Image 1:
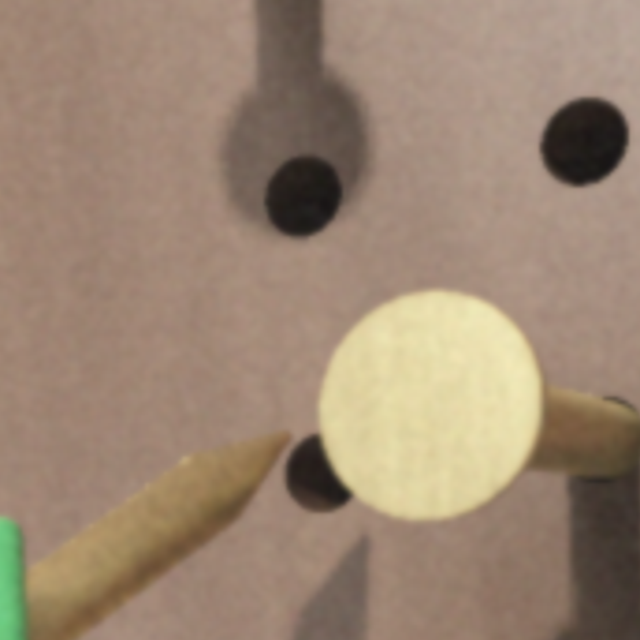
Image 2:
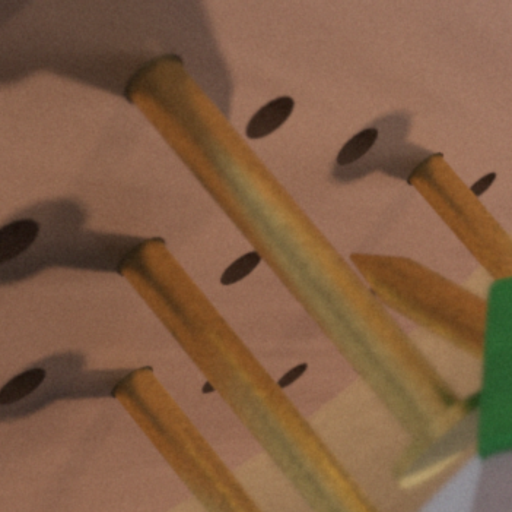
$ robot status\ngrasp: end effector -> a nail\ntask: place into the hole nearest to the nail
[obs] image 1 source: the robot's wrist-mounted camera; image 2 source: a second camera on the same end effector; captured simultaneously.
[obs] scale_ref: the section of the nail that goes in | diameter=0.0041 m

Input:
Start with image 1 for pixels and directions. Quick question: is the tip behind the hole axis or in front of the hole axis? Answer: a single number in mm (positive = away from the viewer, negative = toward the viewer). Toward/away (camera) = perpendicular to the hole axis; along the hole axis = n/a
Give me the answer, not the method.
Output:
-2.1

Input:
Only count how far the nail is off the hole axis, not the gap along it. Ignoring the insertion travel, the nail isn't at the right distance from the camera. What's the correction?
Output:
Move it farther from the camera.

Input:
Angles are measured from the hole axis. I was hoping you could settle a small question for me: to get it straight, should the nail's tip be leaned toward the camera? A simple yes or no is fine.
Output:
No

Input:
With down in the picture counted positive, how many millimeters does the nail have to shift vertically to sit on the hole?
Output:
1.8 mm

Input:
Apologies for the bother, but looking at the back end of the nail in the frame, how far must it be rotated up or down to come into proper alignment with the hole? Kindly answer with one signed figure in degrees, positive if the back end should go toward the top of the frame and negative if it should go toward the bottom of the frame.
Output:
+29.9°

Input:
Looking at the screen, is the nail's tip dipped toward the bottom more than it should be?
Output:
No
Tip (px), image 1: (286, 435)
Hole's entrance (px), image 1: (322, 473)
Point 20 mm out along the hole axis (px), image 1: (184, 462)
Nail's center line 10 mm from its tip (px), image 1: (163, 524)
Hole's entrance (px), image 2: (270, 117)
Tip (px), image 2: (352, 256)
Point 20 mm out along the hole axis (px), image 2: (431, 309)
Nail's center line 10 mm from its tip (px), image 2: (430, 300)
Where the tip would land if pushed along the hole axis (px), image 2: (257, 142)
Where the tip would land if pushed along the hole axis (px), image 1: (362, 444)
